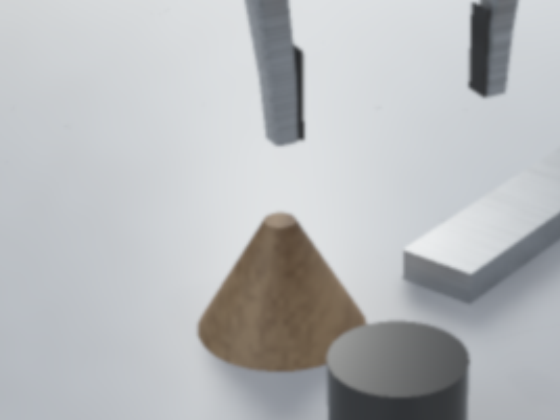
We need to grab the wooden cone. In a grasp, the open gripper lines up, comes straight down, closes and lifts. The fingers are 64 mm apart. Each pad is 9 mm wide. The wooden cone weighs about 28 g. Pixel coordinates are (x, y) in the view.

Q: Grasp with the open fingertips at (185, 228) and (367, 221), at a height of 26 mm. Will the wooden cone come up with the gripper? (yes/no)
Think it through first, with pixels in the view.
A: Way in: clear.
Between the pads: nothing. They close 6 mm to the side of it.
Answer: no
